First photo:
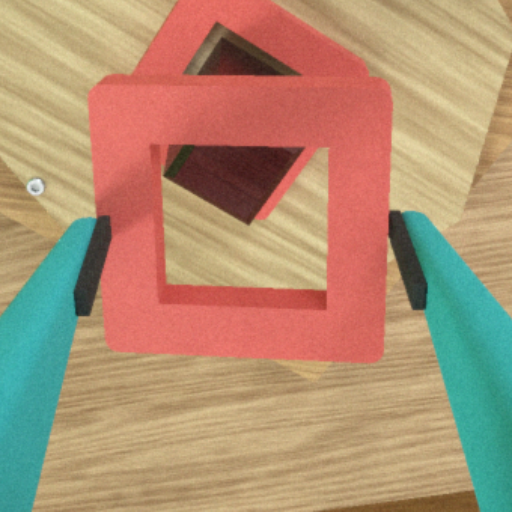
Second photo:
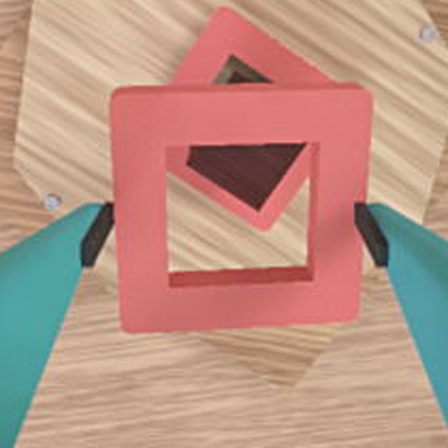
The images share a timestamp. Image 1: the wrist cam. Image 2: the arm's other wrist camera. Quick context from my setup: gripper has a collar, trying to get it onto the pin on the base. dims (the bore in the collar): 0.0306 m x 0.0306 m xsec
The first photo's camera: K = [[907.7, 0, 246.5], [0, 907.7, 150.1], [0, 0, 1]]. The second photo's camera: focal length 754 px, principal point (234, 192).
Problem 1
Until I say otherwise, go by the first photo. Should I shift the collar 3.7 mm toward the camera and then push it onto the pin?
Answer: Not yet. That move goes the wrong way. Swing the collar's rear end 7° right and 4° away from the camera, pivoting on its leading end. Twist it 34° clockwise, as seen from its rear end. Move the collar 3.7 mm away from the camera. Then slide it straight on.
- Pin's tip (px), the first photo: (233, 165)
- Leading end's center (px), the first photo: (244, 211)
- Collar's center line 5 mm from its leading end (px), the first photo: (241, 222)
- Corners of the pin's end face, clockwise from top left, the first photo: (220, 109), (293, 153), (246, 218), (174, 177)
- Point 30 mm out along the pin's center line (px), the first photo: (232, 229)
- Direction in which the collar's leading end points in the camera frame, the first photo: [0.11, -0.31, 0.94]
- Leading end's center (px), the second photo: (238, 203)
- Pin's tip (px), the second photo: (247, 155)
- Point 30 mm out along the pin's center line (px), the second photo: (249, 186)
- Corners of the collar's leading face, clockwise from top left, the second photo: (109, 85), (363, 81), (349, 304), (121, 316)
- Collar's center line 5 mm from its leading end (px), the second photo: (241, 211)
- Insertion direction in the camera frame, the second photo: [0.00, -0.27, 0.96]
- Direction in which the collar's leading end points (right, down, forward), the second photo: [-0.12, -0.33, 0.94]
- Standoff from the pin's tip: 30.1 mm
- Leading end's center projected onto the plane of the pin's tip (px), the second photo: (237, 169)
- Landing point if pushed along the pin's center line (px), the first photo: (244, 149)

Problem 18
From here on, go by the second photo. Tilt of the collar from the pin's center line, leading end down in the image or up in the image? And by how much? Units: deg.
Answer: Up, 4°

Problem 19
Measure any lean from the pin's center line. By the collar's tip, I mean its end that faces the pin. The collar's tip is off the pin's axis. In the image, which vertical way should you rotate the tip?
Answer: Down

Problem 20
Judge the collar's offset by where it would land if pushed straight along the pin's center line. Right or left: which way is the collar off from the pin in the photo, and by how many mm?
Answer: Left, 2.4 mm
